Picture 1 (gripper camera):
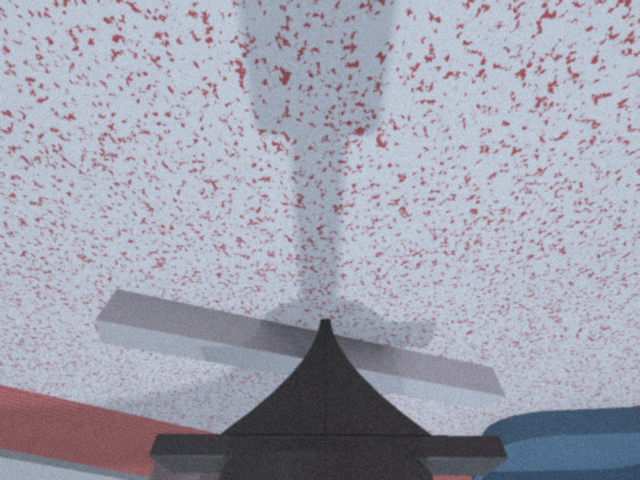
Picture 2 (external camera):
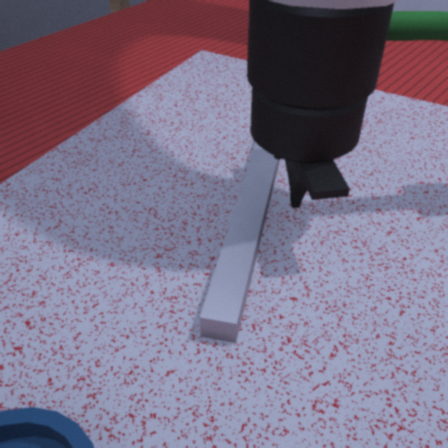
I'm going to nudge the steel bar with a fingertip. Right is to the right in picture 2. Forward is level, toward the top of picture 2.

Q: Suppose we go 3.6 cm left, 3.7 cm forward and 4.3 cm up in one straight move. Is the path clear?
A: Yes.
